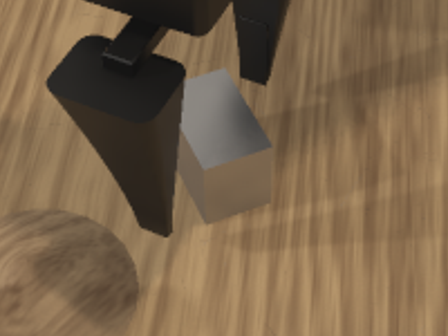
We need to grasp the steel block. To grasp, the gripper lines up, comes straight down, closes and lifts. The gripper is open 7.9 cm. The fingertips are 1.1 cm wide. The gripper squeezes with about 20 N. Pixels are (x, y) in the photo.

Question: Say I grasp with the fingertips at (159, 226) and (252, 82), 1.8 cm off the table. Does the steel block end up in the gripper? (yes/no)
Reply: yes
